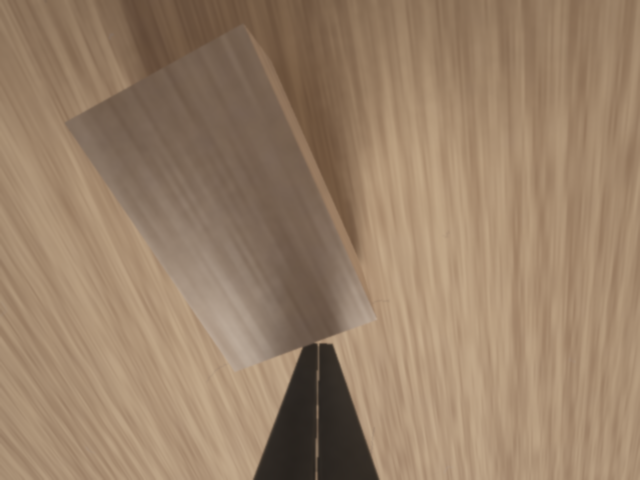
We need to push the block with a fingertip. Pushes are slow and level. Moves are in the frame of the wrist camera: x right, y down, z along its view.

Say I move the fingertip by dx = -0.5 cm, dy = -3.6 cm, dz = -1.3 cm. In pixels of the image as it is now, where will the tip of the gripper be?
[300, 248]

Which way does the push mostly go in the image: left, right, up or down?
up

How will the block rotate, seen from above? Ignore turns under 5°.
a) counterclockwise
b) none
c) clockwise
a

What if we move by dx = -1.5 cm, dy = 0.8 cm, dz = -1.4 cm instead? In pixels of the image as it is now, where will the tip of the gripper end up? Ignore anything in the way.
[259, 417]

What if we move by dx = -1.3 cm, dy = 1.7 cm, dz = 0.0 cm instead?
[275, 420]
